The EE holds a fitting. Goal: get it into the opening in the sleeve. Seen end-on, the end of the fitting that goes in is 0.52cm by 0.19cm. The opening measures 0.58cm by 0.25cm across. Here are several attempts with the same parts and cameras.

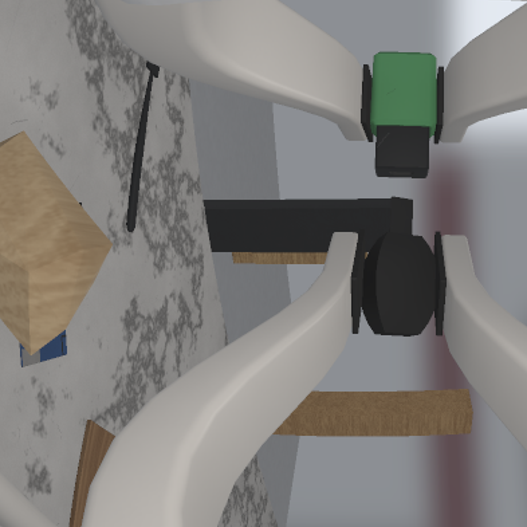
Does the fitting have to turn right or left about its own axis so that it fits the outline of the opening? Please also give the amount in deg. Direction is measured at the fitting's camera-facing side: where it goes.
left, 21 degrees

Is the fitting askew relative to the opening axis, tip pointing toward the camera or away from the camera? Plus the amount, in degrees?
away, 8 degrees

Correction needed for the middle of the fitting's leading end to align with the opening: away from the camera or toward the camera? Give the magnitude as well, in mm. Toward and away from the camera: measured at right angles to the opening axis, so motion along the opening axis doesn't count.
0 mm

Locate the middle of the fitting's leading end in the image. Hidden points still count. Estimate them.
[400, 199]

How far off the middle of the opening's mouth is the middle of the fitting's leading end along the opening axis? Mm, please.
6 mm

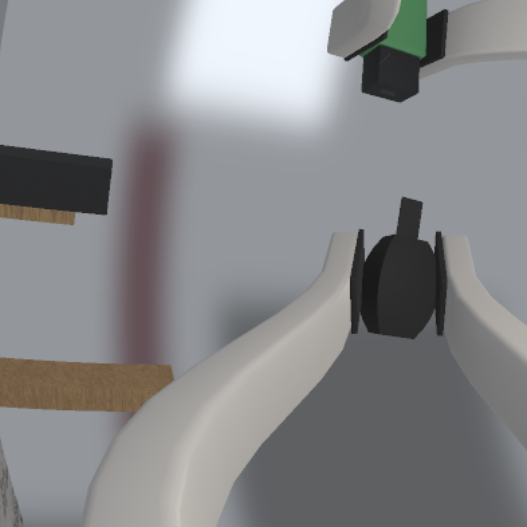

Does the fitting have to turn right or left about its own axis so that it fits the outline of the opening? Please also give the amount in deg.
right, 7 degrees

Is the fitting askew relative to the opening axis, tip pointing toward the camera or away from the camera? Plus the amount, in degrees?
away, 3 degrees

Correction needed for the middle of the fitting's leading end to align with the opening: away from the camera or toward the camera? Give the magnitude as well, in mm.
away, 6 mm

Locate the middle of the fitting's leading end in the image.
[411, 199]

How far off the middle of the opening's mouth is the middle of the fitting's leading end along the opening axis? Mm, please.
27 mm

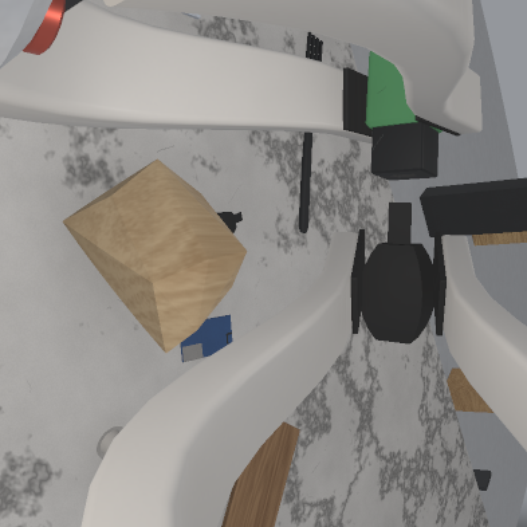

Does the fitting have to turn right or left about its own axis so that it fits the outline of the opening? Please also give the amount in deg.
left, 8 degrees

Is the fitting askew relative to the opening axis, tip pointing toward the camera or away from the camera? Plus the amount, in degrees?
toward, 9 degrees

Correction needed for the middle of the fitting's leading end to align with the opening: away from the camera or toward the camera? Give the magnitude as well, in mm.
toward, 4 mm

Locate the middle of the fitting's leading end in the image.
[401, 202]

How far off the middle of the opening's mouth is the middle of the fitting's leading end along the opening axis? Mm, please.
5 mm

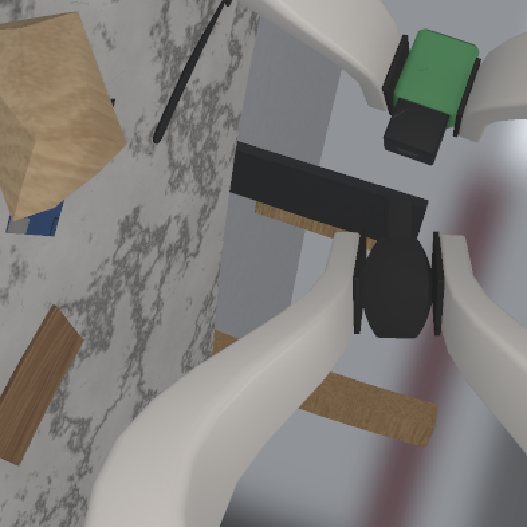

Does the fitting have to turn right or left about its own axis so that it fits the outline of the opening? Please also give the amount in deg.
right, 8 degrees

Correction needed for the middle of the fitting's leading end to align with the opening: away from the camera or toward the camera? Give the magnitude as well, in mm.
toward, 3 mm

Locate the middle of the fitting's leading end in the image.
[401, 199]

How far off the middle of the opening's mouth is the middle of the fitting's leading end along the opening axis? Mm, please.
10 mm

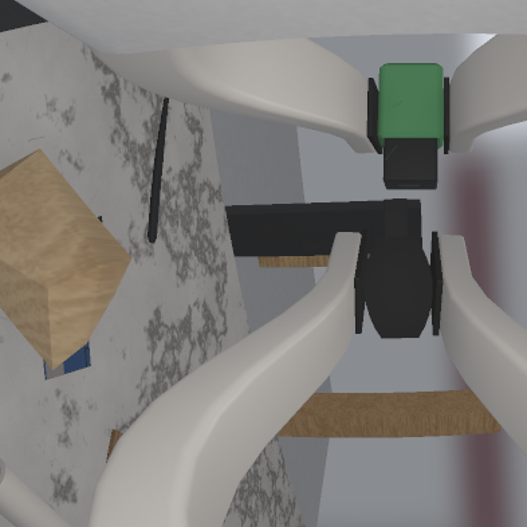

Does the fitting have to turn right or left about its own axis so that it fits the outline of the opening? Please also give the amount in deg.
left, 3 degrees

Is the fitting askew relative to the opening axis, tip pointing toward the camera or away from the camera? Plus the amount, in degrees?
0 degrees

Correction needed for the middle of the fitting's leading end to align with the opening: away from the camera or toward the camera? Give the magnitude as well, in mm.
away, 2 mm

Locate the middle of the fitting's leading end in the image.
[395, 199]

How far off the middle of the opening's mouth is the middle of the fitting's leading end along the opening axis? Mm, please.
4 mm

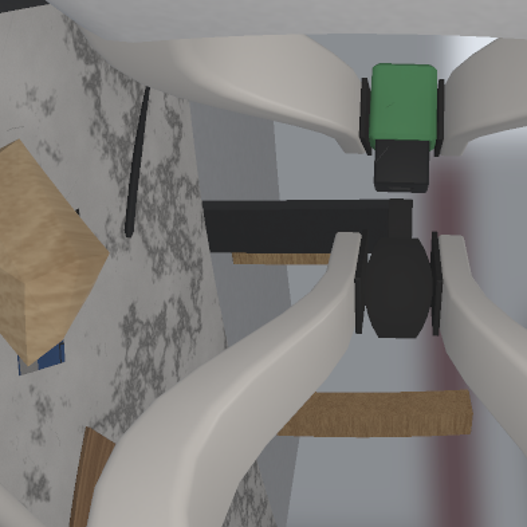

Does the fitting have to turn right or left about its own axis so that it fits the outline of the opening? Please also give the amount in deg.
0 degrees

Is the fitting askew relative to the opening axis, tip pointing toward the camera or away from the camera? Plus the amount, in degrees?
0 degrees

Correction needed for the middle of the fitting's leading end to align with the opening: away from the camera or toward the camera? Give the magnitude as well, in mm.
0 mm

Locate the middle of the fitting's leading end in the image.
[400, 199]

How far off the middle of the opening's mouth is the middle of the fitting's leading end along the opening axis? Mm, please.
2 mm

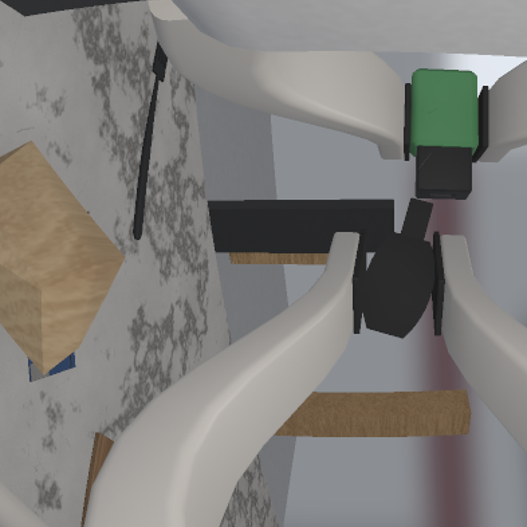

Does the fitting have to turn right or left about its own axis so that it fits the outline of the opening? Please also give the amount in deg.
0 degrees

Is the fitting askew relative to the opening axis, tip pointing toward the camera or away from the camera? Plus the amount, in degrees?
away, 4 degrees

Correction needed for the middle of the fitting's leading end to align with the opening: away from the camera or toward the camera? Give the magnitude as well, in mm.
toward, 1 mm

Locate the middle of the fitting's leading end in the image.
[422, 201]

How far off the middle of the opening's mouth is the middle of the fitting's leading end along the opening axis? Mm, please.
1 mm

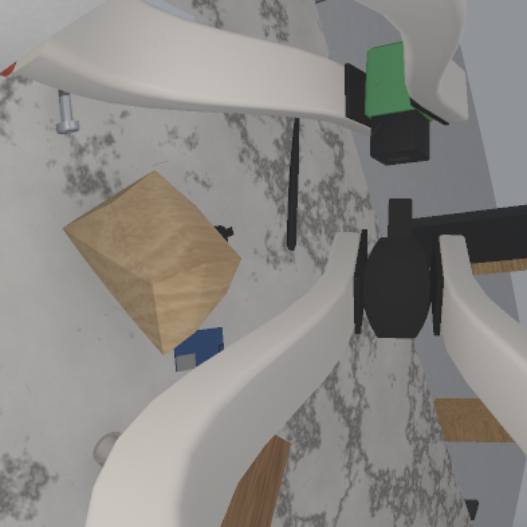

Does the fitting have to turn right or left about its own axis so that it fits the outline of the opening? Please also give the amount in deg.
left, 19 degrees

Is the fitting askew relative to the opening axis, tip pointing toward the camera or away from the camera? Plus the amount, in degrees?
toward, 1 degree

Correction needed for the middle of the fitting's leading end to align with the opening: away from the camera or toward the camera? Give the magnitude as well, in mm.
away, 4 mm

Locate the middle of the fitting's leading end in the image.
[400, 199]

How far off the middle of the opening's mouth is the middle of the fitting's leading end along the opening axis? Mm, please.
11 mm
